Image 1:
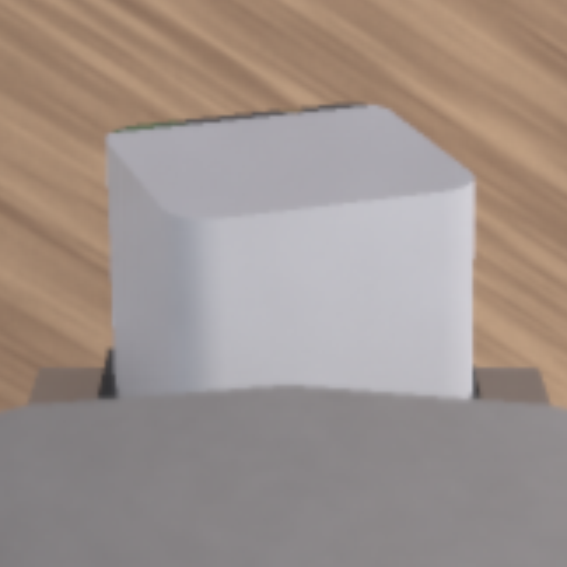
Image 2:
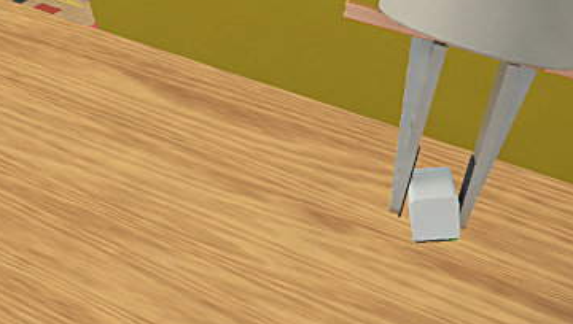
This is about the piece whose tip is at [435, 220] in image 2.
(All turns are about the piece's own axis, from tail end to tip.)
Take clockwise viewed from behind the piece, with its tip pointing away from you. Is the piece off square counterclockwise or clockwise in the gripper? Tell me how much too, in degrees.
clockwise, 18 degrees
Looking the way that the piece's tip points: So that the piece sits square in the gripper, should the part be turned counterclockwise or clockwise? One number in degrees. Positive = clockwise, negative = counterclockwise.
-18
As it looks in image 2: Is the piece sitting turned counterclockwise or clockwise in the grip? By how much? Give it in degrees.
counterclockwise, 18 degrees
